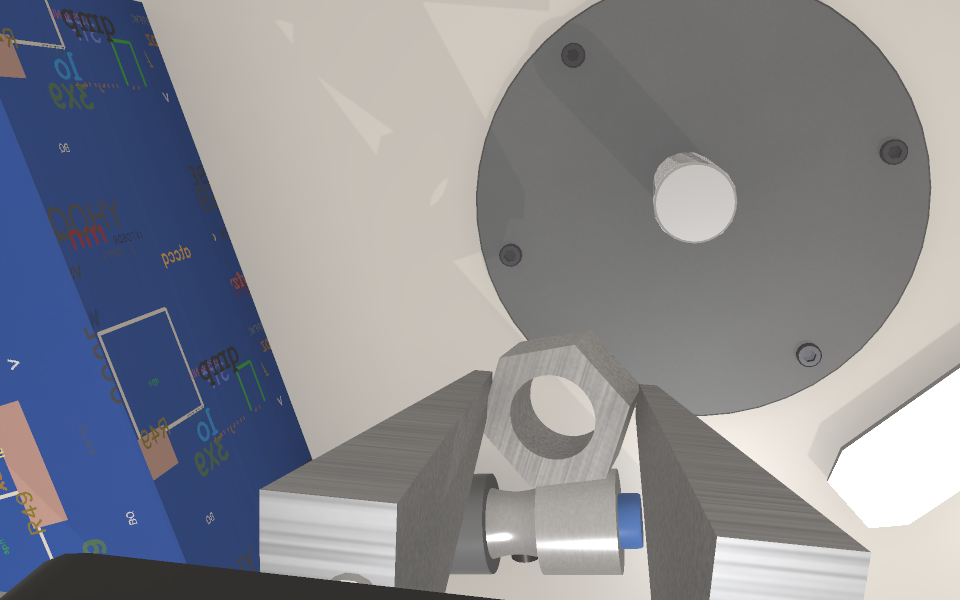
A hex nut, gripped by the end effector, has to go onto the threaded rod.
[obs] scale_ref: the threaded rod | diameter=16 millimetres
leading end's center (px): (569, 397)
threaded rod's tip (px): (695, 203)
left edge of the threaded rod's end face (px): (656, 202)
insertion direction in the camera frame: [0.19, -0.20, 0.96]
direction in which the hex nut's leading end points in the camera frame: [0.33, -0.18, 0.93]
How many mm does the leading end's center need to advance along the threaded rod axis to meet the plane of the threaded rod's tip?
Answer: Unclear from nearly end-on: roughly 0 to 15 mm. A look from the side would help.
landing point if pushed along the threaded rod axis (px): (570, 392)
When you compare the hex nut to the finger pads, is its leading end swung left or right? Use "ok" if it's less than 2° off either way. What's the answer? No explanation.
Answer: right
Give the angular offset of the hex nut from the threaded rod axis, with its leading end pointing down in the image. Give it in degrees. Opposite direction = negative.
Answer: 0.7
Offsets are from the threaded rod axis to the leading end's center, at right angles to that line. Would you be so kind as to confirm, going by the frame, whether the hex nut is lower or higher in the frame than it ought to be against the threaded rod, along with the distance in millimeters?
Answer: Lower, 38.8 mm
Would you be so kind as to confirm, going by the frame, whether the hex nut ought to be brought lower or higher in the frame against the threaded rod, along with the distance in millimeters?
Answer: Higher, 38.8 mm
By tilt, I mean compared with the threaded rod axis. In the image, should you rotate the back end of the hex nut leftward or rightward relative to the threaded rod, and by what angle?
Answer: Rightward, 8.2°
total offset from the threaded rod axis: 45.0 mm
